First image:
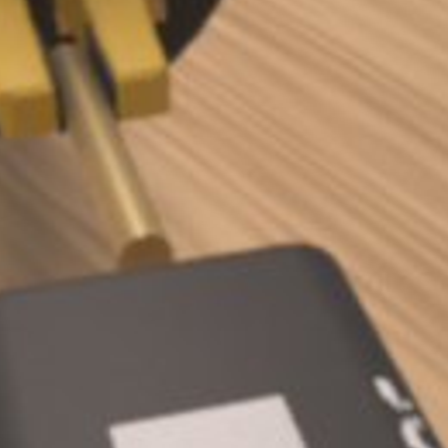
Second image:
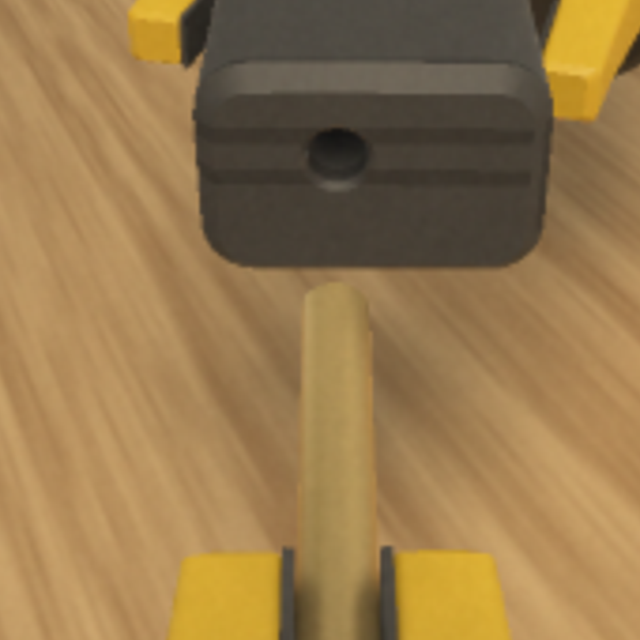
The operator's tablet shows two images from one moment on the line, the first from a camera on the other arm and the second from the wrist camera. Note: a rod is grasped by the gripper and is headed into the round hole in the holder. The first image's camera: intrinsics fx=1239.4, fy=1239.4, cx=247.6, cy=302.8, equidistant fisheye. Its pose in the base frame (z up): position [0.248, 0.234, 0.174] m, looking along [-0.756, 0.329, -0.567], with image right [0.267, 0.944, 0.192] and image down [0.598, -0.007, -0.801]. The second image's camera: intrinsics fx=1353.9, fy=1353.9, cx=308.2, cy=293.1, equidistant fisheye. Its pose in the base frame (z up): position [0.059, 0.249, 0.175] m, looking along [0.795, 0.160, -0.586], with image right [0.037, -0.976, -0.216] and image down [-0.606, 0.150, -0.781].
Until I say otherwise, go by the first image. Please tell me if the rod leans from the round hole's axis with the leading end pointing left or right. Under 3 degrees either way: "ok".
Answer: ok
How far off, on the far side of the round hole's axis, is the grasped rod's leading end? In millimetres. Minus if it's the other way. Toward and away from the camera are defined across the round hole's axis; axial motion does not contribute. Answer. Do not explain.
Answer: 4.1
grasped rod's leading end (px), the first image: x=146, y=258
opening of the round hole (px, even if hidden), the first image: x=186, y=331
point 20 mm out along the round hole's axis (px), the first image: x=139, y=208
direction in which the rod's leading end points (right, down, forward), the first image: [0.29, 0.59, -0.76]
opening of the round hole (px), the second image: x=337, y=159
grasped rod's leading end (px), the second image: x=335, y=309
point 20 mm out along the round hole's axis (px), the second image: x=332, y=289
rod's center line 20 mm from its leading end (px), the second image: x=337, y=477
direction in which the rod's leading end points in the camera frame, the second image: [0.01, -0.61, 0.79]
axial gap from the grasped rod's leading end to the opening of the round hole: 17.2 mm
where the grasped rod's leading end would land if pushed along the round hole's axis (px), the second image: x=338, y=196
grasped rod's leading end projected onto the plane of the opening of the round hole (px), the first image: x=186, y=368
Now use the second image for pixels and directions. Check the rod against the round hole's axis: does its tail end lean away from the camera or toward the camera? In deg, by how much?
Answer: 0 degrees
